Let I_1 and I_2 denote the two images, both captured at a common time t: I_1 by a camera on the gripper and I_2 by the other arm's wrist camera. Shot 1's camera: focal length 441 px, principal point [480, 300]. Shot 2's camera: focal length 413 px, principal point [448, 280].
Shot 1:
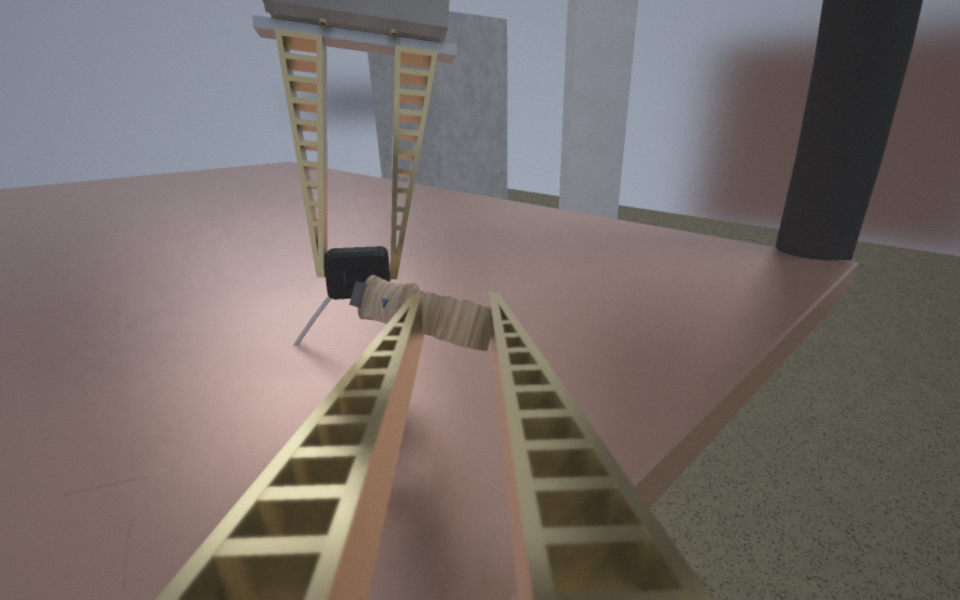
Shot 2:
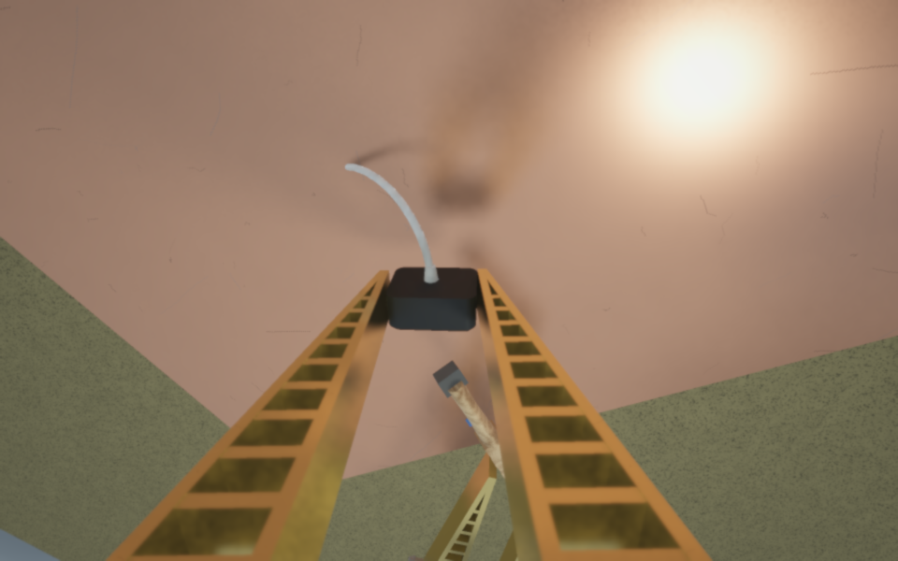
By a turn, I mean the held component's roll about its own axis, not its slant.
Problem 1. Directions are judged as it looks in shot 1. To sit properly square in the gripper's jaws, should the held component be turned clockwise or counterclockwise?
counterclockwise
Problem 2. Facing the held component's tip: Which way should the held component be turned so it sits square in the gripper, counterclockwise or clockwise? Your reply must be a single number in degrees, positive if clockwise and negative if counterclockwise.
22
